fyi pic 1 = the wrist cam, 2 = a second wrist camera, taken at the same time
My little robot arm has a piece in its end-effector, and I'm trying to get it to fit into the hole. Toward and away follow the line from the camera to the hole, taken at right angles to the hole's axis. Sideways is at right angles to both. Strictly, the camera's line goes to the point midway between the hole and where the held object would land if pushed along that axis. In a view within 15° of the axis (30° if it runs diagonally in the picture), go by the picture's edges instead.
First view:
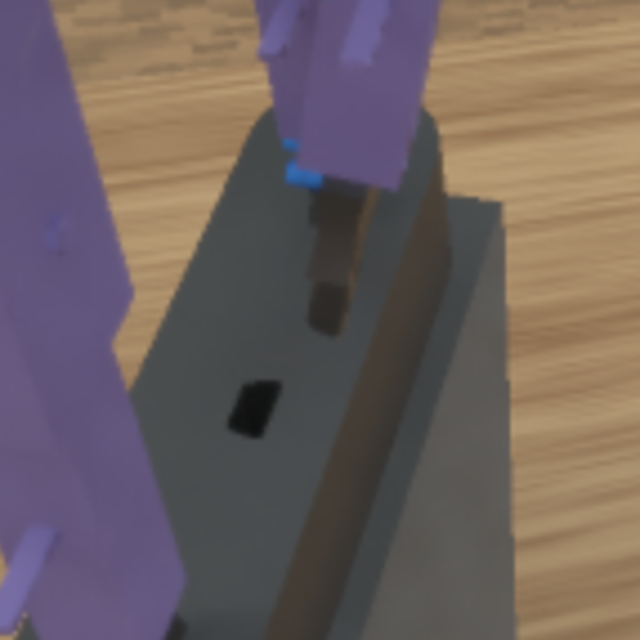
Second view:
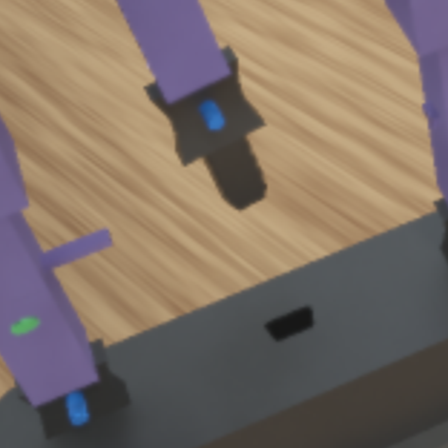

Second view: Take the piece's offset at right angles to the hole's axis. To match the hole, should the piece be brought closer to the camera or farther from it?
Closer
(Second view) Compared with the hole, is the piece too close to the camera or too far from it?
Too far
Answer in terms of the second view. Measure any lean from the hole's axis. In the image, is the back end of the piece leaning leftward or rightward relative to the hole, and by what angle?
Leftward, 5°
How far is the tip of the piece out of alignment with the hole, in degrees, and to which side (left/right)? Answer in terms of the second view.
5 degrees, right
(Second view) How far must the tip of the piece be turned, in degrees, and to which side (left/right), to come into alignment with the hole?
5 degrees, left
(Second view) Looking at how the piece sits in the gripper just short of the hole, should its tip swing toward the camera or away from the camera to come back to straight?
Its tip should swing 11° away from the camera.
